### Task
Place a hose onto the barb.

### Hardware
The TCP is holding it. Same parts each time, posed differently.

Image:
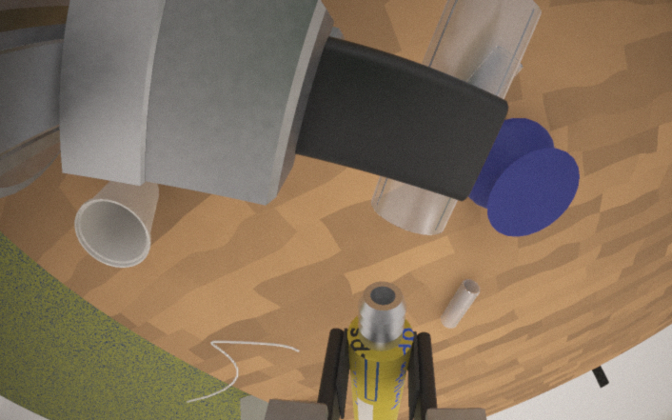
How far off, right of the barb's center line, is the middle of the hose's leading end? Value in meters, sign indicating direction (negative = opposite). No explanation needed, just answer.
+0.0042
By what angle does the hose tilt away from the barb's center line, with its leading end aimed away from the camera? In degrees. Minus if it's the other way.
-10
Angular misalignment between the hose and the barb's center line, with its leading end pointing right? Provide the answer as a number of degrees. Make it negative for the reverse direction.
-15
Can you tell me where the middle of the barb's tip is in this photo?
[382, 295]

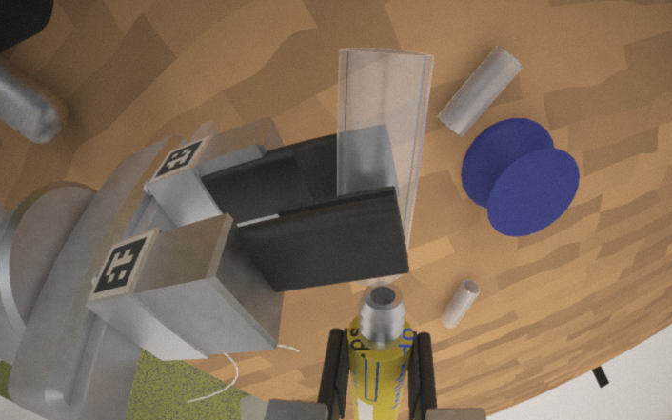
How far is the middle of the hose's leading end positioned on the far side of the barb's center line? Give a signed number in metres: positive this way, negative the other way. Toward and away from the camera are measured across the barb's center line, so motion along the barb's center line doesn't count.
+0.0011
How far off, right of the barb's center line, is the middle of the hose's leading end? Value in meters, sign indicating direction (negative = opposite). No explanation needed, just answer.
-0.0032
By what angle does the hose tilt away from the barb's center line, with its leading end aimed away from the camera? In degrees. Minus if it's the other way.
-3
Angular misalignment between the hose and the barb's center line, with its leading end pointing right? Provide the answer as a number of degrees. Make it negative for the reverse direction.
-1
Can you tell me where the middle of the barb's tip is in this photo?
[382, 295]

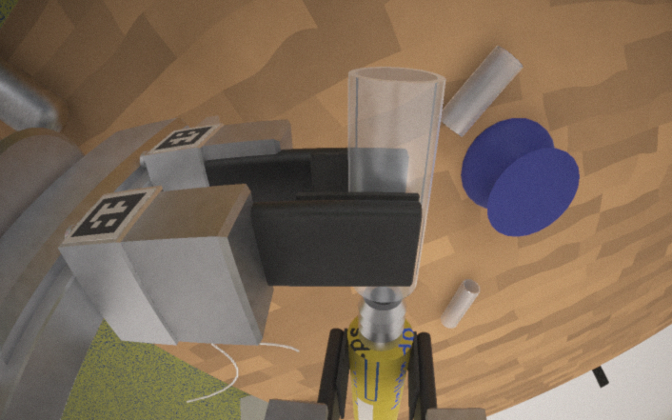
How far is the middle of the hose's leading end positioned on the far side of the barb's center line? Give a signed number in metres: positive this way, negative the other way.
0.0000
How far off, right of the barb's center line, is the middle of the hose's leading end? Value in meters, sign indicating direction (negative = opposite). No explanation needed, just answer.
0.0000
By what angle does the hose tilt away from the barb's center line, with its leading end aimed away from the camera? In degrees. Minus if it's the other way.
0
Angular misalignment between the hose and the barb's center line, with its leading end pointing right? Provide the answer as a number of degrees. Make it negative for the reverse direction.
0
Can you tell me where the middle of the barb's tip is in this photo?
[382, 295]
